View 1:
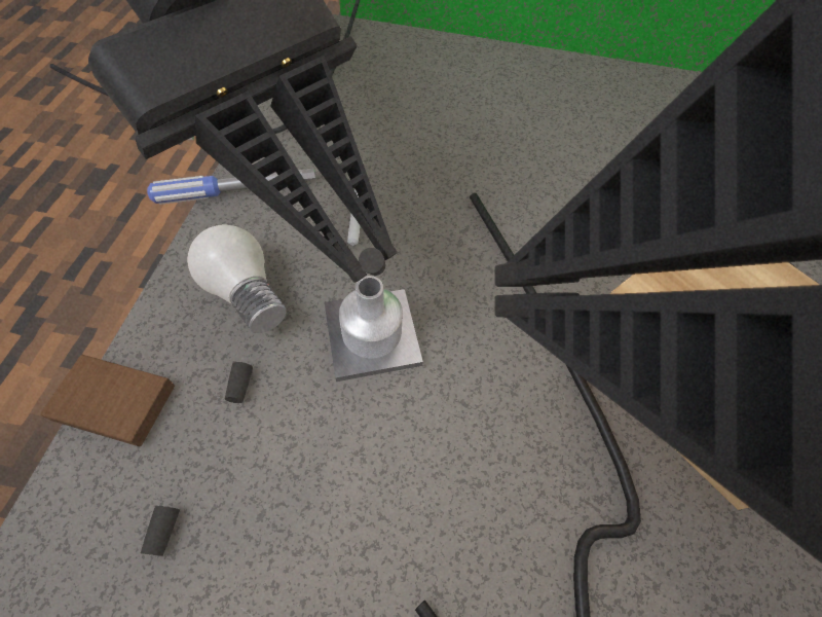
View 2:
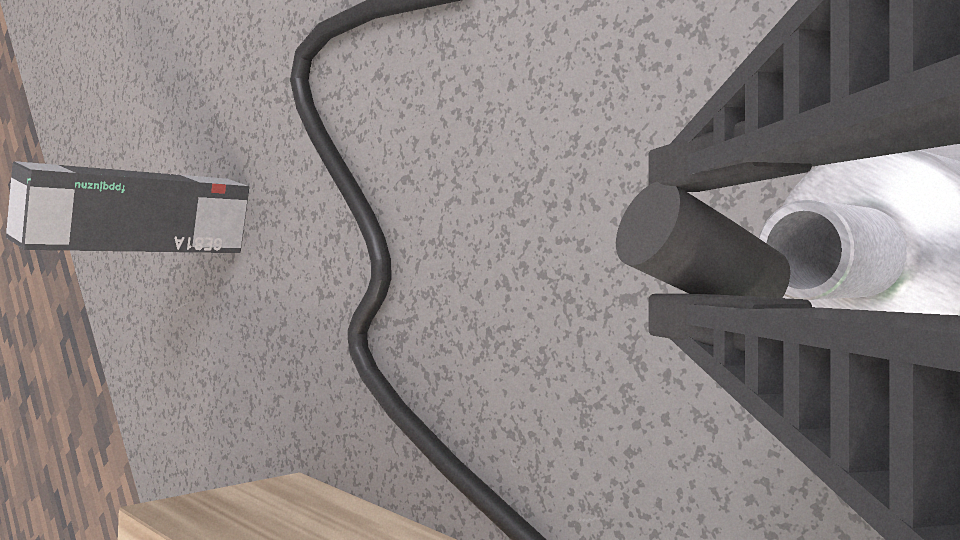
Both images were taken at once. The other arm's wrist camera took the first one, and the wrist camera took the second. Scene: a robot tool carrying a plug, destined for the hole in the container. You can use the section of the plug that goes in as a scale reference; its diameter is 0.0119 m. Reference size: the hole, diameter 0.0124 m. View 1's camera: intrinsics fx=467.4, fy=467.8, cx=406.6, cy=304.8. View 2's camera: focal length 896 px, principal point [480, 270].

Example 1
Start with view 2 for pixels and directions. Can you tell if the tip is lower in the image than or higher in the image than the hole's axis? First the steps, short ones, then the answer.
Tip at [760, 284], hole at [802, 250]
Gap along the axis ≈ 15.0 mm
Pushed straight in, it lands at [805, 283]
Its miss has a component of 33.3 px down in the image
Scale that way ≈ 6.36 px/mm
Offset = 33.3 / 6.36 = 5.2 mm
Final answer: Lower
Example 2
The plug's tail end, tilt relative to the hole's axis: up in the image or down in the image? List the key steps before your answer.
Tip at [760, 284]
20 mm back along its center line: [658, 228]
If it were straight, that would be at [687, 286]
The difference has a component of 57.9 px up in the image
At about 7.55 px/mm, that's 57.9 / 7.55 = 7.7 mm
Its tail end leans asin(7.7 / 20) = 23° that way, so its tip points down in the image
Final answer: Up
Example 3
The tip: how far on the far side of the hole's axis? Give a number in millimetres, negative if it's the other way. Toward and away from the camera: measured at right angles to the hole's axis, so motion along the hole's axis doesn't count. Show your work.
View 2: tip at [760, 284], hole at [802, 250]
View 1: tip at [375, 265], hole at [369, 286]
Let g be the gap along the axis, d the offset away from view 2's camera, and s the offset downward in view 2
s ≈ 5.2 mm
In view 2 it looks 5.5 mm out along the axis: 0.41 g + 0.91 d - 0.04 s = 5.5
In view 1 it looks 11.3 mm out along the axis: 0.55 g - 0.66 d + 0.52 s = 11.3
Solving: g = 15.0 mm, d = -0.5 mm
Final answer: -0.5
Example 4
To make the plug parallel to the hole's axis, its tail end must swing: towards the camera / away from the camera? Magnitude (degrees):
Towards, 20°
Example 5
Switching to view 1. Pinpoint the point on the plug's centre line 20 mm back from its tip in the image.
[371, 260]
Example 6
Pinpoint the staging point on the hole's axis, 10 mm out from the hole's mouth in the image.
[369, 276]
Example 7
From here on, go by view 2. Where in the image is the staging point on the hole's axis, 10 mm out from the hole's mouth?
[773, 249]
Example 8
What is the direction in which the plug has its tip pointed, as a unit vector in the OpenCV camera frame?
[0.83, 0.39, 0.41]
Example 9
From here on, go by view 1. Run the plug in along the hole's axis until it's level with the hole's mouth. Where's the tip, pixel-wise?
[376, 281]
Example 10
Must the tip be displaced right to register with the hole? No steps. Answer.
No
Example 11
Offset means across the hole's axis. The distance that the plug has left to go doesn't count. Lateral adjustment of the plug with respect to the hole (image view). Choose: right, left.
Left
